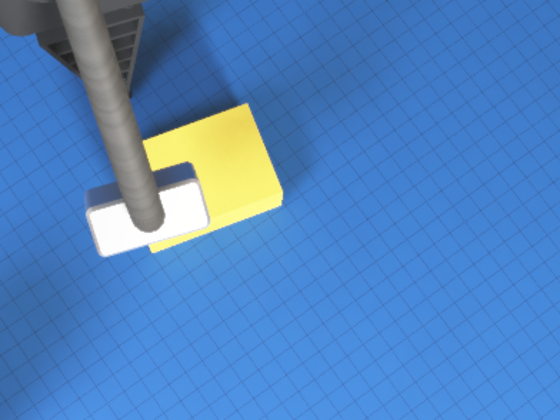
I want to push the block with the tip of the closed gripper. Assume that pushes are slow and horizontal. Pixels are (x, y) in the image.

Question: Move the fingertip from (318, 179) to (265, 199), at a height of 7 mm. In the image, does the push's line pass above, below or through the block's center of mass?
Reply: Below it

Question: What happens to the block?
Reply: It slides, and turns clockwise by about 10° (seen from above).
